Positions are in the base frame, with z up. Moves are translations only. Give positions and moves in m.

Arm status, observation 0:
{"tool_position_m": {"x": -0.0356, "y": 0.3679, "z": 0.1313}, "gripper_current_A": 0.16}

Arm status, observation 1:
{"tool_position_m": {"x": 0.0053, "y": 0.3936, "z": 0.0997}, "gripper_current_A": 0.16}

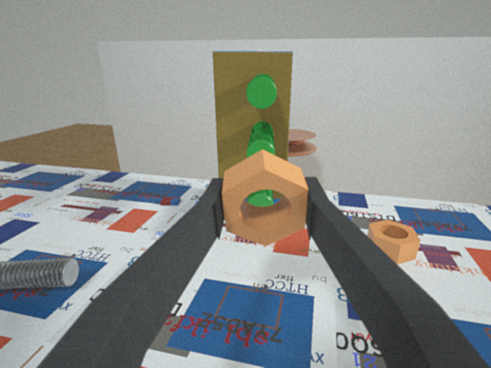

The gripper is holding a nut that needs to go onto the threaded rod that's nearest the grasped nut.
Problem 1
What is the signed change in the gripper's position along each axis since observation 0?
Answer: {"x": 0.0409, "y": 0.0257, "z": -0.0316}
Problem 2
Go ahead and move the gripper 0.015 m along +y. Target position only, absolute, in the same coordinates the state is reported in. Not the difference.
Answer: {"x": 0.0053, "y": 0.4086, "z": 0.0997}
